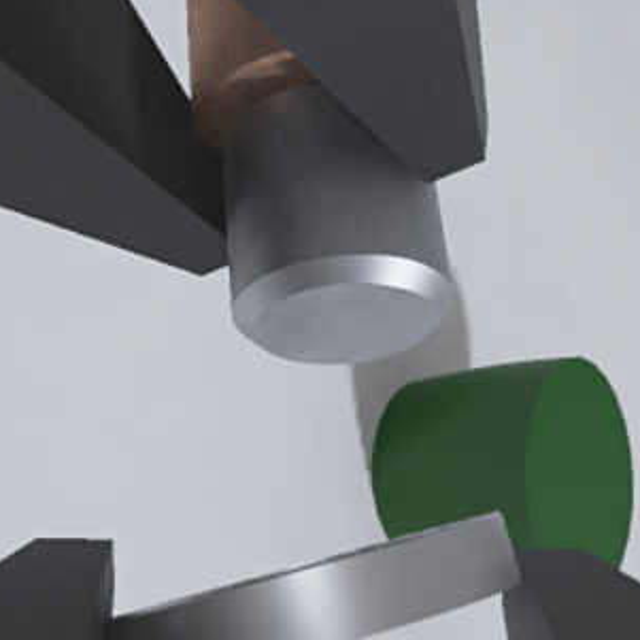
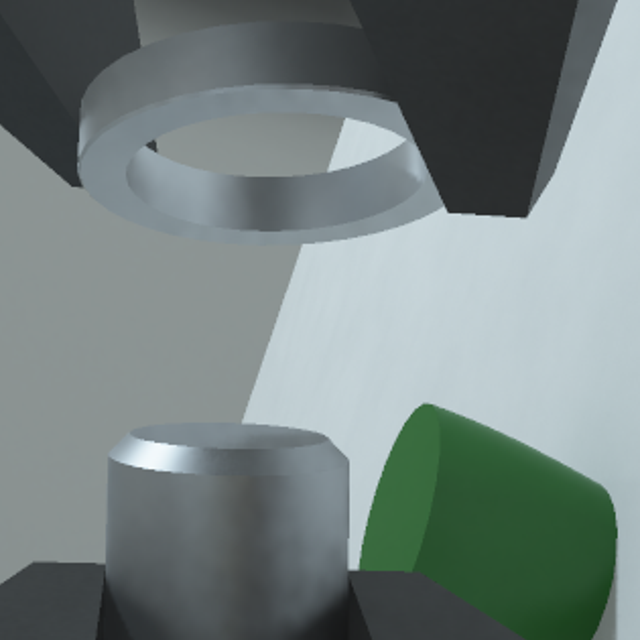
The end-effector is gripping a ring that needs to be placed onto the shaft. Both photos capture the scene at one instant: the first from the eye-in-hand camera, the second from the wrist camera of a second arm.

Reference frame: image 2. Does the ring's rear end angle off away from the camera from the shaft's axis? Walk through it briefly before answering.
If it were straight, the ring would be seen about 94° from end-on
It's seen about 113° from end-on
Its rear end leans 113 - 94 = 19° away from the camera, so its leading end points towards the camera
=> yes
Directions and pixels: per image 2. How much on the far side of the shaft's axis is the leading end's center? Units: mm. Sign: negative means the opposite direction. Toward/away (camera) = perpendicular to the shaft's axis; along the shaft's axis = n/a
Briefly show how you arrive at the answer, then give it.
Image 2: leading end at (275, 178), shaft at (228, 434)
Image 1: leading end at (302, 564), shaft at (344, 326)
Let g be the gap along the axis, d the offset away from image 2's camera, and s the offset to the right in image 2
s ≈ 4.1 mm
In image 2 it looks 23.5 mm out along the axis: 0.99 g + 0.13 d = 23.5
In image 1 it looks -6.1 mm across the axis (right is positive): 0.45 d - 0.89 s = -6.1
Solving: g = 24.5 mm, d = -5.4 mm
=> -5.4
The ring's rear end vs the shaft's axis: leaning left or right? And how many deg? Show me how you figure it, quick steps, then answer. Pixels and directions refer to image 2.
Leading end at (275, 178)
10 mm back along its center line: (273, 83)
If it were straight, that would be at (276, 72)
The difference has a component of 2.7 px left
At about 10.52 px/mm, that's 2.7 / 10.52 = 0.3 mm
Its rear end leans asin(0.3 / 10) = 2° that way, so its leading end points right
=> 2° left
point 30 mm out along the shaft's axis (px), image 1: (378, 632)
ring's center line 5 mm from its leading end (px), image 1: (317, 622)
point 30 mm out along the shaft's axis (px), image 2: (233, 124)
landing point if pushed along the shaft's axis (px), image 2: (271, 444)
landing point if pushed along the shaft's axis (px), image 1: (282, 319)
